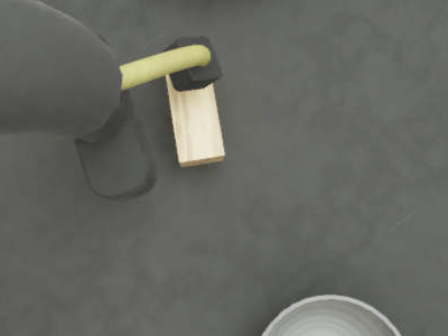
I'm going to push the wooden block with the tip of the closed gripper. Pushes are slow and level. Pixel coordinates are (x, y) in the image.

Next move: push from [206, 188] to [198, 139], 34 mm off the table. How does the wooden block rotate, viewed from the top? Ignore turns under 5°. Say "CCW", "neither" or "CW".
neither
